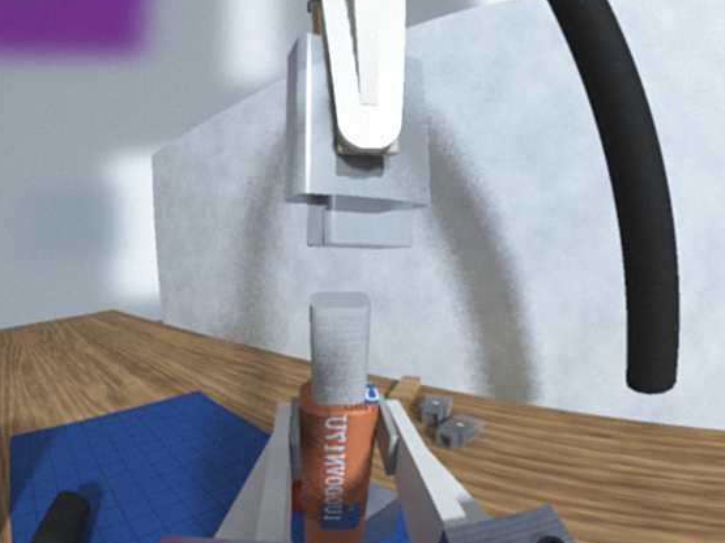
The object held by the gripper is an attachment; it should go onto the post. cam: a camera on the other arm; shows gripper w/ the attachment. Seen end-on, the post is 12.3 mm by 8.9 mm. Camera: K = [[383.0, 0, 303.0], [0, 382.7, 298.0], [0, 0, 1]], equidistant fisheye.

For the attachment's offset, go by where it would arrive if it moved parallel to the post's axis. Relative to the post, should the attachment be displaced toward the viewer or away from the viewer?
Toward the viewer
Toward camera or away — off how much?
1.6 mm away from the camera.
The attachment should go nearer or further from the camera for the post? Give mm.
Nearer, 1.6 mm.
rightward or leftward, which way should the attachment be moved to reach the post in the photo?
leftward
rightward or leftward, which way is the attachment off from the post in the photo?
rightward
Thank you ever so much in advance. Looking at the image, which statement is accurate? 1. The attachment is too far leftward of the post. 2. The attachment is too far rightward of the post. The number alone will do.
2
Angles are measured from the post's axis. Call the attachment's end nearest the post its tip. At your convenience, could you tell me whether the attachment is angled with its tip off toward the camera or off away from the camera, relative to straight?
Toward
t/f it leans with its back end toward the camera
false
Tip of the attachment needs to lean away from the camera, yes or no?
Yes
